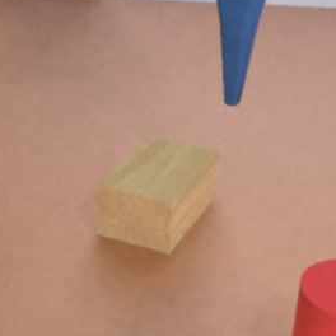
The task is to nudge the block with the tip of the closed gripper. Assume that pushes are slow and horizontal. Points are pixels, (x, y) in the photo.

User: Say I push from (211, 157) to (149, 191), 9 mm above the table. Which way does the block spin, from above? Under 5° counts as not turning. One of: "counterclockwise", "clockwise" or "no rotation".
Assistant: counterclockwise

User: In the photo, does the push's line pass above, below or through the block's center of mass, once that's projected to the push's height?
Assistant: Above it

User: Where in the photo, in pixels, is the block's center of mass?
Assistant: (159, 191)

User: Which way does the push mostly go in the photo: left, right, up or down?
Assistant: left
